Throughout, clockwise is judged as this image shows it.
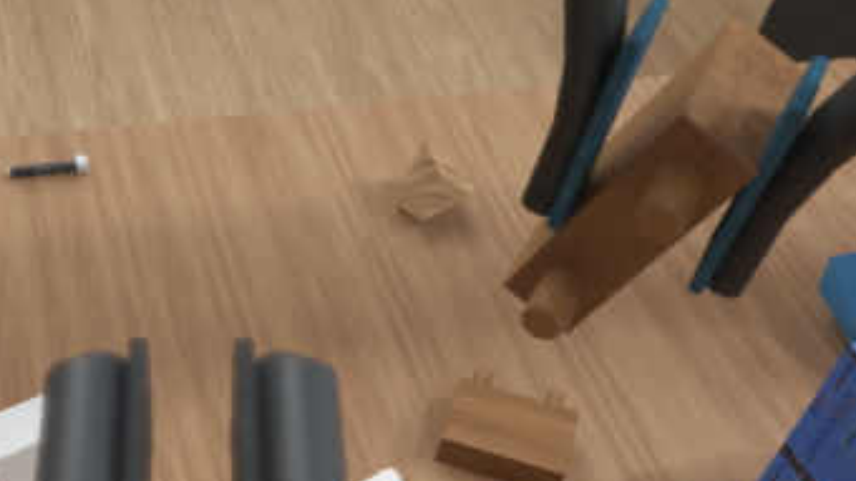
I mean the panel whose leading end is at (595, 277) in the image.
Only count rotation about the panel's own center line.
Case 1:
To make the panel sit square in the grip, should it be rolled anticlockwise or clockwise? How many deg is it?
Anticlockwise, 18°
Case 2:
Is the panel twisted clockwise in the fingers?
Yes
